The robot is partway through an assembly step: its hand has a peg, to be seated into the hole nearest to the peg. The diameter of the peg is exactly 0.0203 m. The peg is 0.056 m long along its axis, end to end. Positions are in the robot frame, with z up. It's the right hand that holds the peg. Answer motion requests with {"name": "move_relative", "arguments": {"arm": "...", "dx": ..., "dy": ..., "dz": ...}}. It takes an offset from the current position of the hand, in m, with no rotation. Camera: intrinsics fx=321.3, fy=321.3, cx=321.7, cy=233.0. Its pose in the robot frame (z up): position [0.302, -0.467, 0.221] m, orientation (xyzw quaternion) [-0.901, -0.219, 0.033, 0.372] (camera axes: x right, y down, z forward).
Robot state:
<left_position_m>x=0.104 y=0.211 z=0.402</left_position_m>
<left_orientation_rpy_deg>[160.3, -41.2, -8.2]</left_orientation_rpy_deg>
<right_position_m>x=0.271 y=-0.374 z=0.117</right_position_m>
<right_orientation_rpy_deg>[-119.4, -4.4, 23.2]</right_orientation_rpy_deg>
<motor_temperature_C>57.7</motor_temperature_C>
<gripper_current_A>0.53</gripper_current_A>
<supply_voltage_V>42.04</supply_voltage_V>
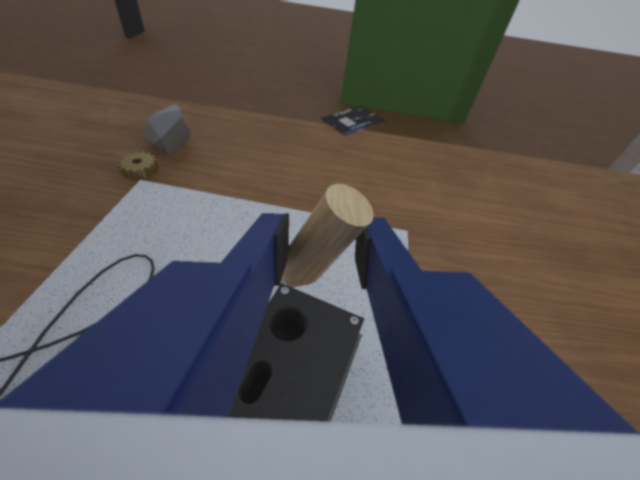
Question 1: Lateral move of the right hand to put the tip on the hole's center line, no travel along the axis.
{"name": "move_relative", "arguments": {"arm": "right", "dx": -0.001, "dy": 0.000, "dz": 0.000}}

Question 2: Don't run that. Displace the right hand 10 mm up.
{"name": "move_relative", "arguments": {"arm": "right", "dx": 0.000, "dy": 0.000, "dz": 0.010}}
